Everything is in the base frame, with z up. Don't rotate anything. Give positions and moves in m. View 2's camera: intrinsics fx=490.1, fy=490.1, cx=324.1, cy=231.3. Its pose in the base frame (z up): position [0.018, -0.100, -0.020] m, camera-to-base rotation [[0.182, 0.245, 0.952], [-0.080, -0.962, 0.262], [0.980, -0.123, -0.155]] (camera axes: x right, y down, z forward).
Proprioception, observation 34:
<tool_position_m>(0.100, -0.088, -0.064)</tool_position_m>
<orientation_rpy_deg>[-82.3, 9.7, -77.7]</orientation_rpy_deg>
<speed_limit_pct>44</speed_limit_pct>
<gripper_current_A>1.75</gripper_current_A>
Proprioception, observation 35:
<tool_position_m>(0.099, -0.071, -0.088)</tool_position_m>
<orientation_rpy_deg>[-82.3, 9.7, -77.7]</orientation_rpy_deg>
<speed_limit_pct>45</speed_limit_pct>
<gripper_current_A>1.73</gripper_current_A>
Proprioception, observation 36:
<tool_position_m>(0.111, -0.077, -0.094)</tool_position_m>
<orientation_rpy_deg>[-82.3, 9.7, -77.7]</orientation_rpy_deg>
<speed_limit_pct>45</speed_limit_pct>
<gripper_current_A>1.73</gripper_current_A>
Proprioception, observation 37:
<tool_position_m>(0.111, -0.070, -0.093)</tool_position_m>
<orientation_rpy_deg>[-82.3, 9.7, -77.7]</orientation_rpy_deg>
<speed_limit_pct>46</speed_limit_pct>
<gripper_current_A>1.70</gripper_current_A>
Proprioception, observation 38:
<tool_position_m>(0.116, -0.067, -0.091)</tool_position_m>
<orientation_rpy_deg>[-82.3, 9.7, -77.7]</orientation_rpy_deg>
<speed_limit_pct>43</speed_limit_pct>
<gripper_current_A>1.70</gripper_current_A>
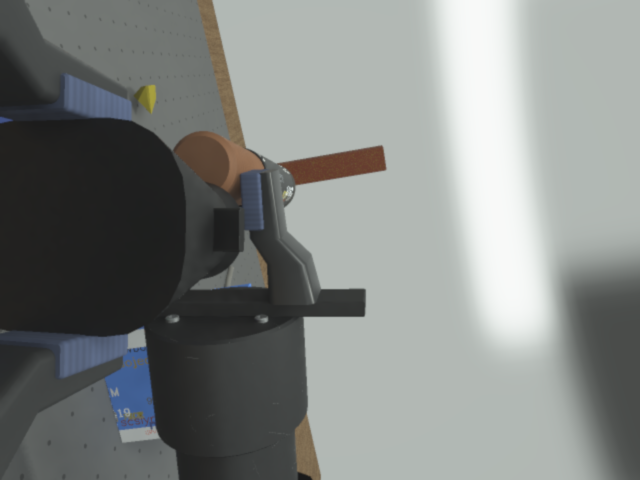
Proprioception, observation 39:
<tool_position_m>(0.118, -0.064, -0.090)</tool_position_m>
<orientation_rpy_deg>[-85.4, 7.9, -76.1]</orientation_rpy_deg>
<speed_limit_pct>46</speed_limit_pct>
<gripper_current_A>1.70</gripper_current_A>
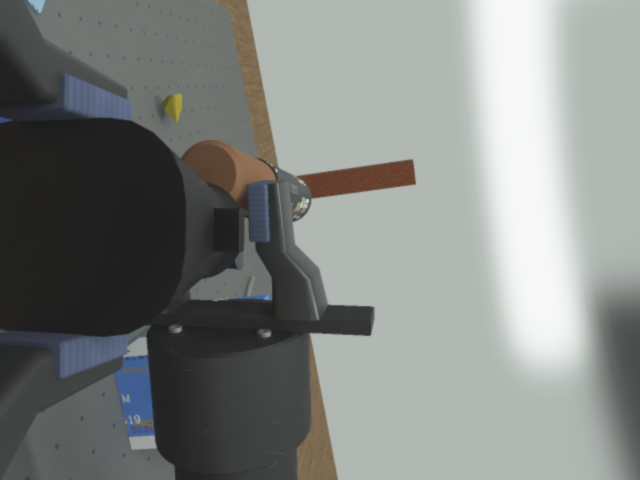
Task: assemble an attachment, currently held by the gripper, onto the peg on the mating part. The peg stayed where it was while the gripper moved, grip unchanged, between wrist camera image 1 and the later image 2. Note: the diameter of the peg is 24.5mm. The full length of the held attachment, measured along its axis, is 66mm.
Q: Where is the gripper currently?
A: (0.118, -0.064, -0.090)
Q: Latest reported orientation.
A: [-85.4, 7.9, -76.1]
